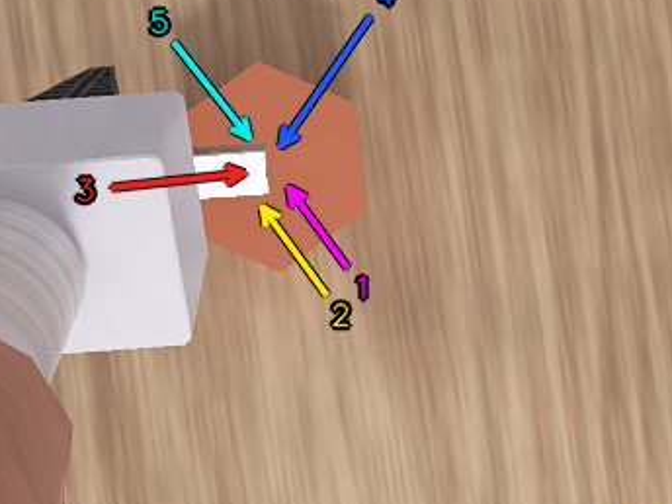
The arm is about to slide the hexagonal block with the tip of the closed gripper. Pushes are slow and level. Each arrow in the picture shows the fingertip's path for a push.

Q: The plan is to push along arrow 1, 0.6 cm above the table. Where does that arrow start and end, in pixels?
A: From [346, 266] to [289, 188]

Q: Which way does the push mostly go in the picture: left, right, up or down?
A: up

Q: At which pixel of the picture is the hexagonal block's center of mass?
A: [272, 167]

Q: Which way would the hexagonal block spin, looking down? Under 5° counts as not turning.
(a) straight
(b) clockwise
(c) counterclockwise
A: a
